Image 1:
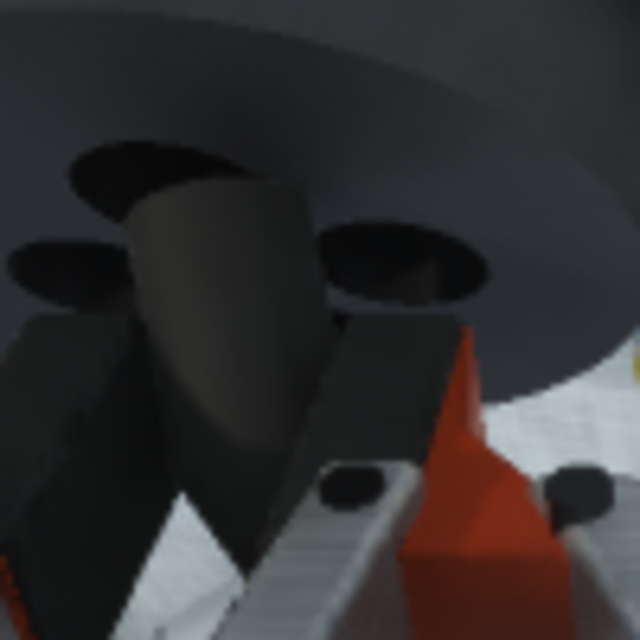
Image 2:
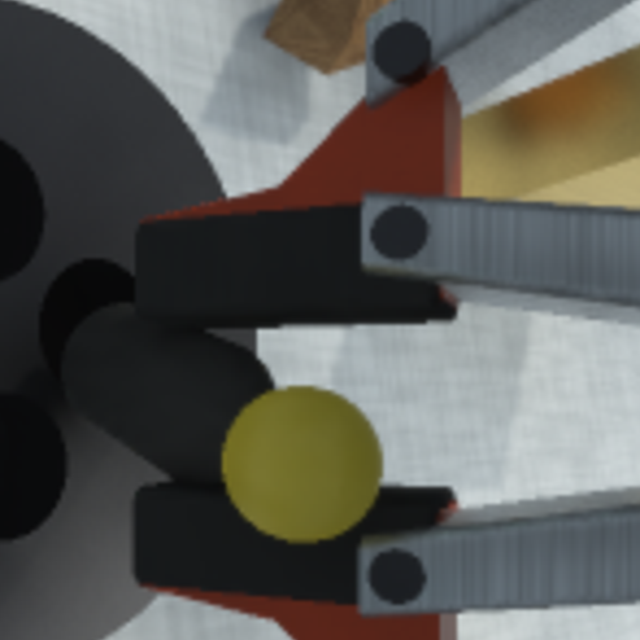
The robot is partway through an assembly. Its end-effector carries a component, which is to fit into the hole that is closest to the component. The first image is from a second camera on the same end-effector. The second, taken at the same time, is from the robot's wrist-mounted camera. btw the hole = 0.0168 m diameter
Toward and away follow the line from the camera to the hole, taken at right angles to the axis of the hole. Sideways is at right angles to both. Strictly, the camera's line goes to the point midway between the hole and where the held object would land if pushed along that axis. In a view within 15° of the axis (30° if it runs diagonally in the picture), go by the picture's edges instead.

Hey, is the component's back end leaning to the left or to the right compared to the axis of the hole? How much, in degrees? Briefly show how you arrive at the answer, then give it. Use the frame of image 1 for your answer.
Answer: Leading end at [217, 211]
20 mm back along its center line: [262, 437]
If it were straight, that would be at [183, 433]
The difference has a component of 79.5 px to the right
At about 13.27 px/mm, that's 79.5 / 13.27 = 6.0 mm
Its back end leans asin(6.0 / 20) = 17° that way, so its leading end points to the left
Final answer: 17° right

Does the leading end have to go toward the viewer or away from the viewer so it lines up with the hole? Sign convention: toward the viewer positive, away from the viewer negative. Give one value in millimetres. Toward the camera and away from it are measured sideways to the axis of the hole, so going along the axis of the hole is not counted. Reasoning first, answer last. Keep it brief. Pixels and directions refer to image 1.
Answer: Image 1: leading end at [217, 211], hole at [175, 195]
Image 2: leading end at [117, 364], hole at [98, 329]
Let g be the gap along the axis, d the offset away from image 1's camera, and s the offset to the right in image 1
s ≈ 3.4 mm
In image 1 it looks 0.6 mm out along the axis: 0.88 g + 0.47 d - 0.01 s = 0.6
In image 2 it looks 1.8 mm out along the axis: 0.57 g - 0.71 d - 0.42 s = 1.8
Solving: g = 2.2 mm, d = -2.8 mm
Final answer: -2.8

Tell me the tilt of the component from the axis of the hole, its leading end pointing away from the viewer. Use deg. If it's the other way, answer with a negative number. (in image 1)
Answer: -3
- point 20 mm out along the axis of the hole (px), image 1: [140, 413]
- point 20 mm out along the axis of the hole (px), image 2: [209, 317]
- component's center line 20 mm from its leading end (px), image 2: [200, 409]
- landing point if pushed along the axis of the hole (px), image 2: [106, 364]
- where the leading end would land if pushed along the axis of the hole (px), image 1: [220, 188]

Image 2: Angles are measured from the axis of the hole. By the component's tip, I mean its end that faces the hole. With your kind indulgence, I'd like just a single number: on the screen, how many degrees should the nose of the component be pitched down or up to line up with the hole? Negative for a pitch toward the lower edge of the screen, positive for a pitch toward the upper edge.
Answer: -14°

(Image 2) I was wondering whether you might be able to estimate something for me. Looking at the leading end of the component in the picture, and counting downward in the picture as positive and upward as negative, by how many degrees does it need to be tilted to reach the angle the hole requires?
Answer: +14°
